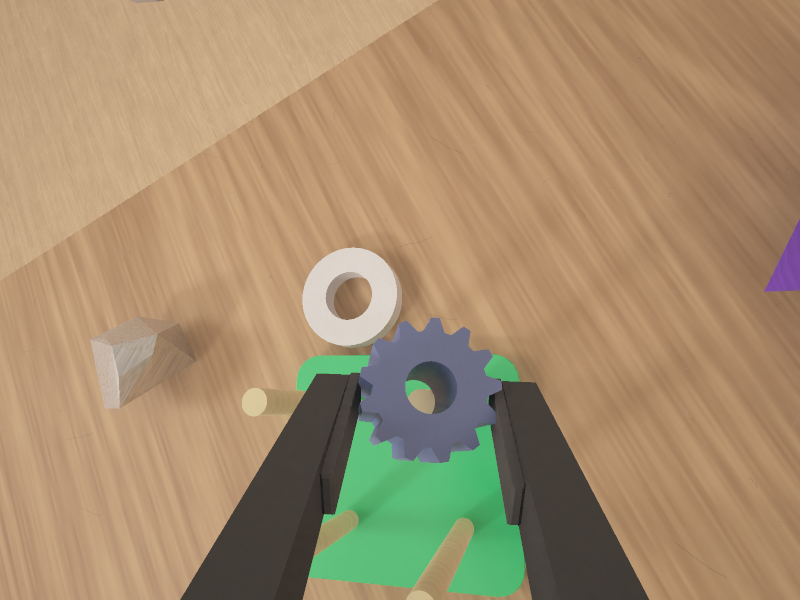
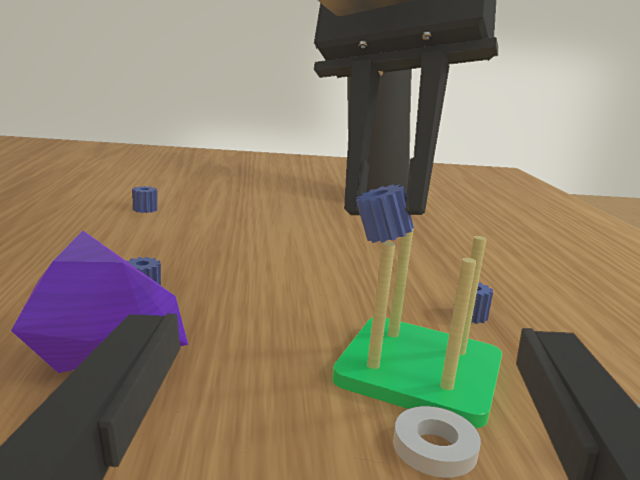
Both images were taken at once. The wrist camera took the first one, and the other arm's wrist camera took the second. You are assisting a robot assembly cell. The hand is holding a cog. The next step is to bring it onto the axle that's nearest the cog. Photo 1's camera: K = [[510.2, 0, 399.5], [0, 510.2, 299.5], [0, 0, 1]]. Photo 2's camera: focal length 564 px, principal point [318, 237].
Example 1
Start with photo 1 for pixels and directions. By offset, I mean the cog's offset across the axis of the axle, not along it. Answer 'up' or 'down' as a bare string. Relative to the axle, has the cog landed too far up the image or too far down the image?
up
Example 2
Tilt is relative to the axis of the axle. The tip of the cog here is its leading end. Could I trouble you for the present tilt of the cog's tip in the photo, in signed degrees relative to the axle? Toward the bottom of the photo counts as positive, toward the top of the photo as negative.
+5.7°
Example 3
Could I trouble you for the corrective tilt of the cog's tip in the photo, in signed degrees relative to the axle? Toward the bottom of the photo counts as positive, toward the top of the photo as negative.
-5.7°
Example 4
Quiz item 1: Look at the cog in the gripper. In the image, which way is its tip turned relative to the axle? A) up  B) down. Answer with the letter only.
B
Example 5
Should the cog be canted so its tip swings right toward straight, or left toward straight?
Right
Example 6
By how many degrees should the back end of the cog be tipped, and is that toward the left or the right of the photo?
20.2°, toward the left.
